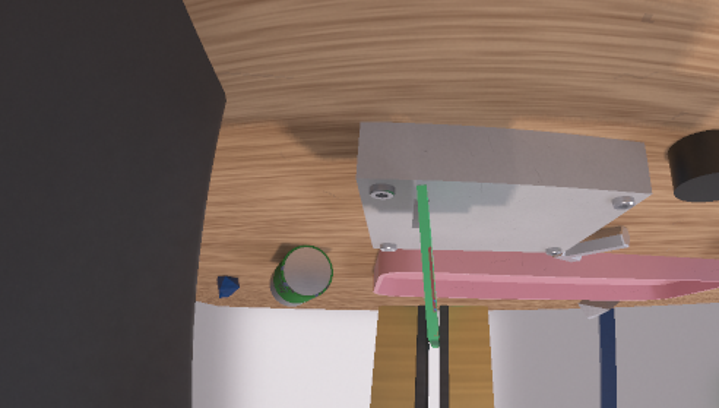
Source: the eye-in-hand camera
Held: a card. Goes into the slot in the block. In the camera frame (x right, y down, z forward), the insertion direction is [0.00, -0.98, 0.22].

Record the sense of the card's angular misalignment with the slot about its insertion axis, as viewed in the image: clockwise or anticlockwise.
anticlockwise

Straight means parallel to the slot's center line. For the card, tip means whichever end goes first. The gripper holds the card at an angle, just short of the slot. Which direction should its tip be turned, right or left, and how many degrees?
Right, 5 degrees

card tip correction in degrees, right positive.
5

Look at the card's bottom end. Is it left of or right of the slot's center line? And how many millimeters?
Right, 1 mm

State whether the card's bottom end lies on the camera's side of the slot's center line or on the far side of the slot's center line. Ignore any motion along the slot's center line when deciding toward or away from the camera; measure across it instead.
Camera's side

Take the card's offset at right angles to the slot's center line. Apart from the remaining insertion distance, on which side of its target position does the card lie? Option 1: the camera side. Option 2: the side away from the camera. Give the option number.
1

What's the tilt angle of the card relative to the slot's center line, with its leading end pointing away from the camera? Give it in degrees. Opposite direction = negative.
3

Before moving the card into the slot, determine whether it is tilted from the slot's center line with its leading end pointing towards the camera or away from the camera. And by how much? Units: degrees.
Away, 3 deg
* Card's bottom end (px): [424, 205]
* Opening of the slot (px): [419, 215]
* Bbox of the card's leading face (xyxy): [416, 184, 430, 223]
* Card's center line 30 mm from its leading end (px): [434, 335]
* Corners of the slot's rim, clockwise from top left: [414, 199], [428, 199], [423, 228], [411, 227]
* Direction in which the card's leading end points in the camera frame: [-0.09, -0.96, 0.27]
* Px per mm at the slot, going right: 3.7
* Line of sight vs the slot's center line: 73 deg
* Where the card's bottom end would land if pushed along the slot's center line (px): [424, 195]
